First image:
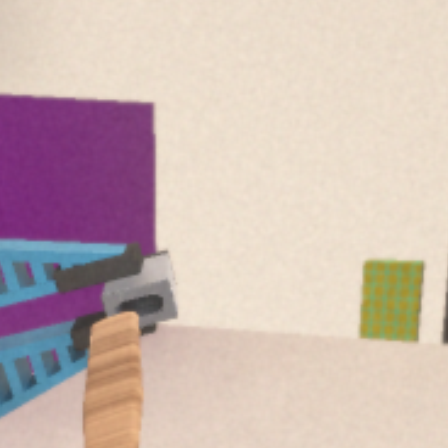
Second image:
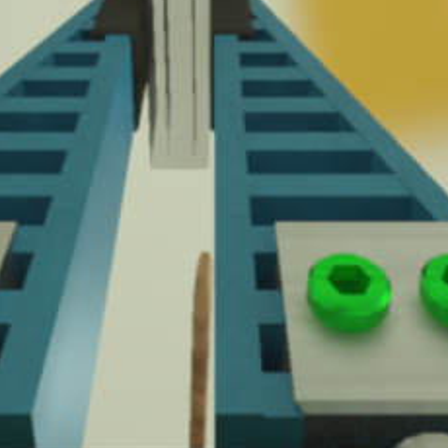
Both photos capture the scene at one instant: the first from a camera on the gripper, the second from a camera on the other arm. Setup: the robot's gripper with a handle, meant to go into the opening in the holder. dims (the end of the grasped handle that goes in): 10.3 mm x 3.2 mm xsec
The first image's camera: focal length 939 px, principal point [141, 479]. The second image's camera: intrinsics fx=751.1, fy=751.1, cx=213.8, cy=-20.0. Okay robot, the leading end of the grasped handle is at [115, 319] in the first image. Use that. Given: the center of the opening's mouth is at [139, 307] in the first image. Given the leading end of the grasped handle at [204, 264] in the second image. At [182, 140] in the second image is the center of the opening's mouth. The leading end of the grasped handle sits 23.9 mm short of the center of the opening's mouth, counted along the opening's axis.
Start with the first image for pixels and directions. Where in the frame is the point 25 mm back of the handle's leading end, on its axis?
[114, 353]

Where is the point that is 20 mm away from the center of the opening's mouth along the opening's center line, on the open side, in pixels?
[137, 327]

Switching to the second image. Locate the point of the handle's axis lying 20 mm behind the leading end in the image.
[201, 342]

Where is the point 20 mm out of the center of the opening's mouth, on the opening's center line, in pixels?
[184, 231]

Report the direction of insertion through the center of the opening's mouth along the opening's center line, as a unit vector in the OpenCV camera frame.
[0.00, -0.92, -0.40]

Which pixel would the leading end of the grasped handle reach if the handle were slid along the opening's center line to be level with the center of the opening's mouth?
[203, 154]

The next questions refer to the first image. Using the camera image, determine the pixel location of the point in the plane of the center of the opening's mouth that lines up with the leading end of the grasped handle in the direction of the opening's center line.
[119, 296]

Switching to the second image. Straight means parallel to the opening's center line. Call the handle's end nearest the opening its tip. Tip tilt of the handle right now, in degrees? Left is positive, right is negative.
-2°

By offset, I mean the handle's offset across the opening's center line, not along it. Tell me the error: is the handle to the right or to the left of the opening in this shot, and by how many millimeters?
To the right, 4 millimeters

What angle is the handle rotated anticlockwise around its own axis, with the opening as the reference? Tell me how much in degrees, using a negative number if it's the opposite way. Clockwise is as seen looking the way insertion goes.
+4

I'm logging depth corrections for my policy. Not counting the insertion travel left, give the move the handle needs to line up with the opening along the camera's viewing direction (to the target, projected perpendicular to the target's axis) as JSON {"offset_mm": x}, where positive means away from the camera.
{"offset_mm": 4}

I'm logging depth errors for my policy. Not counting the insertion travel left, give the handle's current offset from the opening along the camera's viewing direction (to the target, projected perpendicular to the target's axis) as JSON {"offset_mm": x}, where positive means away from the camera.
{"offset_mm": -4}

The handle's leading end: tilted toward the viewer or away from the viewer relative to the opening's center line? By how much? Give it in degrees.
2° toward

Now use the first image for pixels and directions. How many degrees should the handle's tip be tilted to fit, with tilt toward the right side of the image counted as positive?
2°

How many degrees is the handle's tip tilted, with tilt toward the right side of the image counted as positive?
-2°
